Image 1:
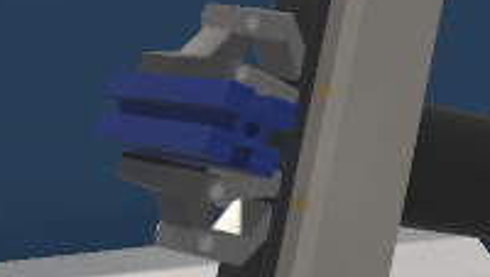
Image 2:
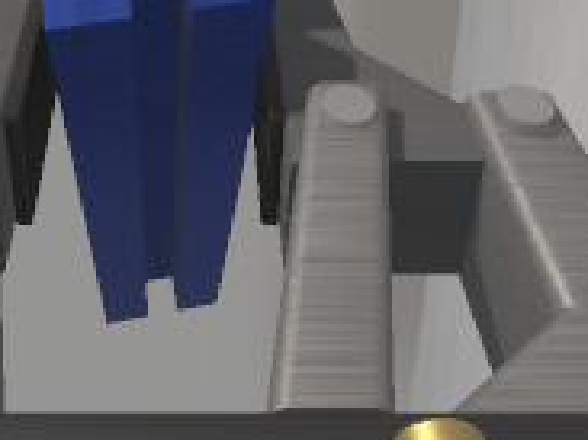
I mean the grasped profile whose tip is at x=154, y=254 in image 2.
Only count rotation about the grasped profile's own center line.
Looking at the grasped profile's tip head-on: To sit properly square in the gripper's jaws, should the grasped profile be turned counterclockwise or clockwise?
counterclockwise
